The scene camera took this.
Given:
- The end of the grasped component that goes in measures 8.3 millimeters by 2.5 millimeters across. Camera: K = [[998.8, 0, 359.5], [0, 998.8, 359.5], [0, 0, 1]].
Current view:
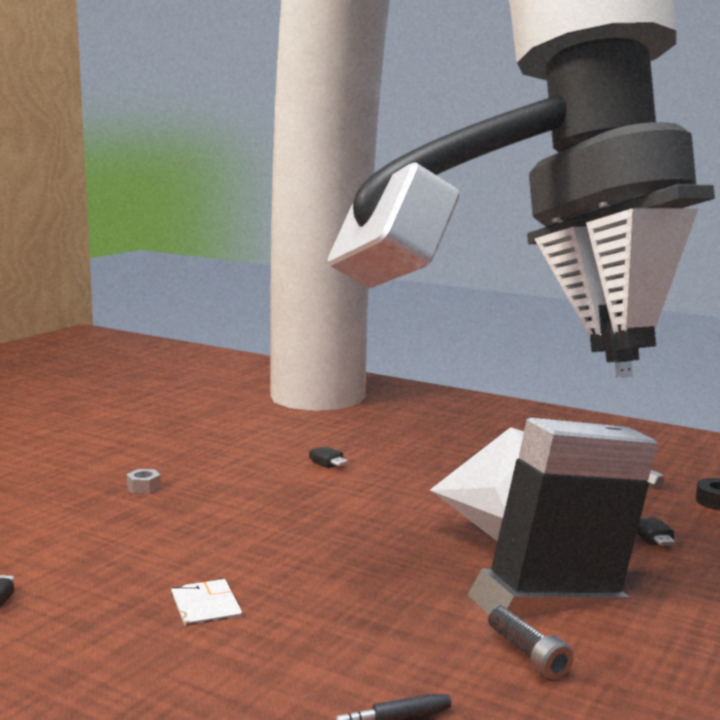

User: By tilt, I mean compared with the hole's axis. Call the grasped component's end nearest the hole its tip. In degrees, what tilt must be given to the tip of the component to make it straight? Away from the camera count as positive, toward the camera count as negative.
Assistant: +7°
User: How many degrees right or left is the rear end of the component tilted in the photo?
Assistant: 18° left.
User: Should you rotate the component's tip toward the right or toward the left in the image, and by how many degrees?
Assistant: Toward the left, 18°
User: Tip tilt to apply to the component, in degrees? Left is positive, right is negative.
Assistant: +18°
